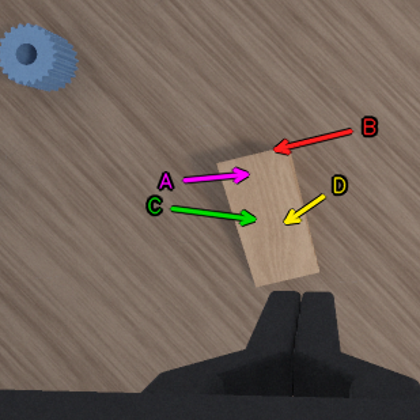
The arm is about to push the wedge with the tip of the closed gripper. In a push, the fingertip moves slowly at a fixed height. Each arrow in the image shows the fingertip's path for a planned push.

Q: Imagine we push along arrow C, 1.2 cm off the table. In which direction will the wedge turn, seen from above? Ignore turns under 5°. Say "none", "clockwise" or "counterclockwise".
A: counterclockwise
